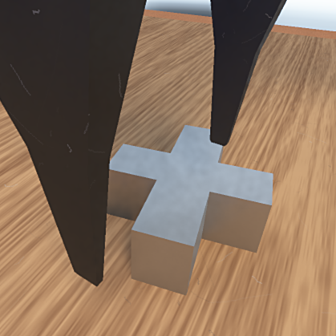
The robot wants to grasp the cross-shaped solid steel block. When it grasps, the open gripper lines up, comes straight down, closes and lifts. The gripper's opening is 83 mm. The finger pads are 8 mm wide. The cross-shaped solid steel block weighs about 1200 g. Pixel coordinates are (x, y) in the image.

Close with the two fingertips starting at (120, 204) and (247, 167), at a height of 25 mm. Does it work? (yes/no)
yes
